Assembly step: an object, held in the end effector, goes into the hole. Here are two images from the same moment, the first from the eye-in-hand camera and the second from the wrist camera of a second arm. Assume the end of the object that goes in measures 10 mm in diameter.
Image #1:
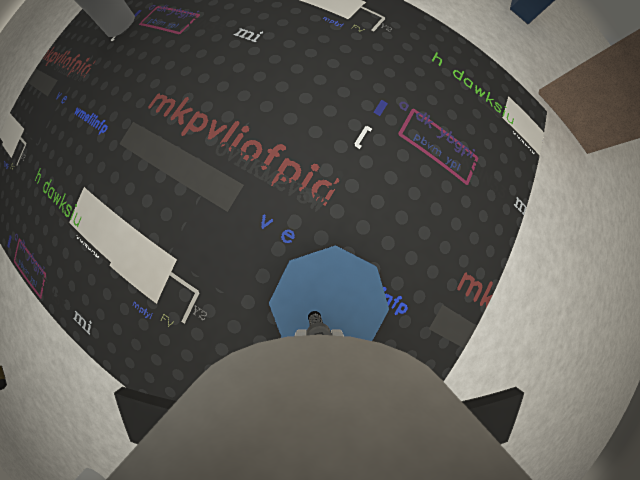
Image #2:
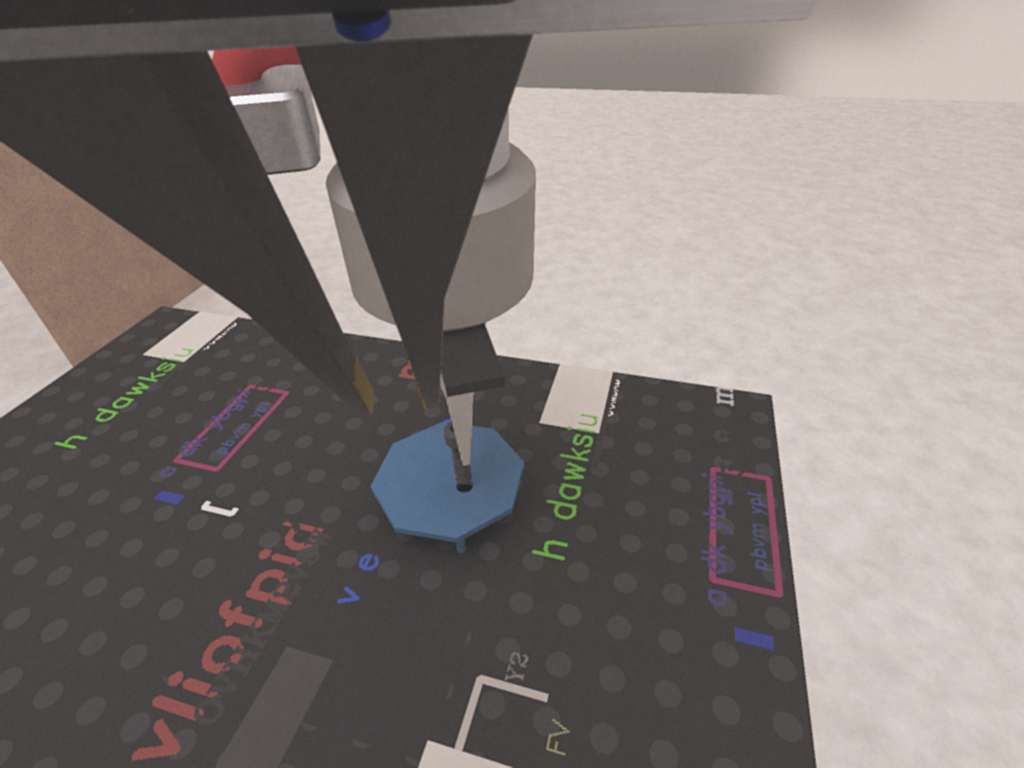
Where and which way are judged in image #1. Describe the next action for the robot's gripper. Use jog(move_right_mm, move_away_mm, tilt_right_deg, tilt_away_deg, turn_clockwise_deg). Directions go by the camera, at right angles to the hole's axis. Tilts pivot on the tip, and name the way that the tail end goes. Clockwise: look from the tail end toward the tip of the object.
jog(-0.1, -0.1, 0, 0, 0)
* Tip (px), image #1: [315, 319]
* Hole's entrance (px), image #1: [314, 317]
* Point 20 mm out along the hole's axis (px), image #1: [316, 324]
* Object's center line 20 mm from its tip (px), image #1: [317, 327]
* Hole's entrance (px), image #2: [464, 485]
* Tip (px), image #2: [463, 478]
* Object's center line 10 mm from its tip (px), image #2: [462, 467]
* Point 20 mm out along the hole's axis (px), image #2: [461, 463]
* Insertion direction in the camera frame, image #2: [0.03, 0.77, 0.64]
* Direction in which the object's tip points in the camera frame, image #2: [0.03, 0.77, 0.64]
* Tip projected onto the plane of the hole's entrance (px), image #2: [464, 485]
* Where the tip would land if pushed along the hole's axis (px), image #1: [314, 317]
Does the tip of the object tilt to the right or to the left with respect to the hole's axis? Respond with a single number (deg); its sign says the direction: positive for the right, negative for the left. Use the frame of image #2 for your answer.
0
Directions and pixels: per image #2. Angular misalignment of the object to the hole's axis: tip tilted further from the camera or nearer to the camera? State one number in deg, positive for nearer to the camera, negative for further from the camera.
0
